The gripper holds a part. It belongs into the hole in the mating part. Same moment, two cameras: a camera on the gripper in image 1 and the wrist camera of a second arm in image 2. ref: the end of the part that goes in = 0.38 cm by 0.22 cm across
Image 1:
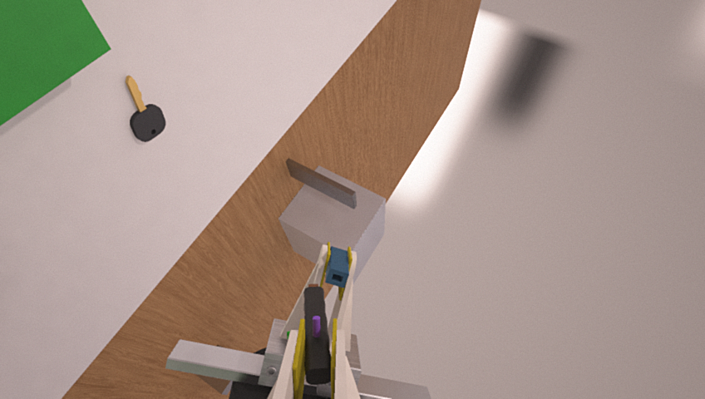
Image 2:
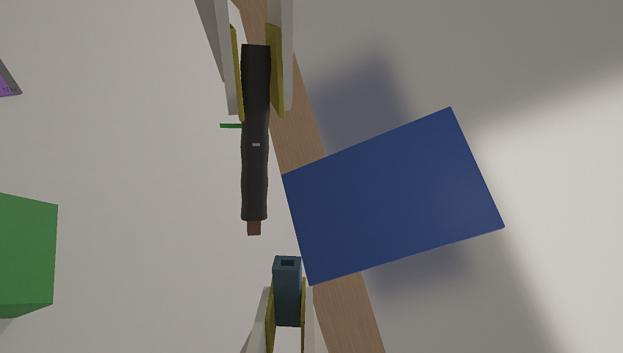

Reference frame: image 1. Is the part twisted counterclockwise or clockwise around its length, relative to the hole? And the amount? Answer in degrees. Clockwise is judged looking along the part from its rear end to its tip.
Hard to tell from this view: somewhere between 1 degree counterclockwise and 30 degrees counterclockwise. A closer look or another angle would help.
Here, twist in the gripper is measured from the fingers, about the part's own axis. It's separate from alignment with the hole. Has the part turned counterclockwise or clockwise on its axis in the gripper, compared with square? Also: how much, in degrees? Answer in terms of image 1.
Hard to tell from this view: probably between 21 degrees clockwise and 7 degrees counterclockwise. A closer look or another angle would help.
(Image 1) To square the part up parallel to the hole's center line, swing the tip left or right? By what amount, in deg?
right, 5 degrees
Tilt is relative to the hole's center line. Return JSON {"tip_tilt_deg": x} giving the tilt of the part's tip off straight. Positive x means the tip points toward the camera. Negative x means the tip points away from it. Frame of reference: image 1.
{"tip_tilt_deg": -3}
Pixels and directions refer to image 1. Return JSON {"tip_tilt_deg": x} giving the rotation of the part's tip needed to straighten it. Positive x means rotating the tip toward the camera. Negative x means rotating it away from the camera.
{"tip_tilt_deg": 3}
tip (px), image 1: [313, 286]
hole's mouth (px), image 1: [337, 278]
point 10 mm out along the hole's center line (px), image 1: [337, 290]
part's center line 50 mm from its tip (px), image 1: [318, 369]
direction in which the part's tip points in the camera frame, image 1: [-0.12, -0.24, 0.96]
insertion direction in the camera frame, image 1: [-0.03, -0.29, 0.96]
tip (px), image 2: [253, 233]
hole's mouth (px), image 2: [286, 262]
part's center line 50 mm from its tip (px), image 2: [255, 56]
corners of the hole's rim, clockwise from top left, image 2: [280, 259], [294, 260], [293, 265], [279, 265]
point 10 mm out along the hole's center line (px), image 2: [285, 235]
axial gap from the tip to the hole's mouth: 11 mm
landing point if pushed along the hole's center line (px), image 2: [256, 263]
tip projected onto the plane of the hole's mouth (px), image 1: [314, 273]
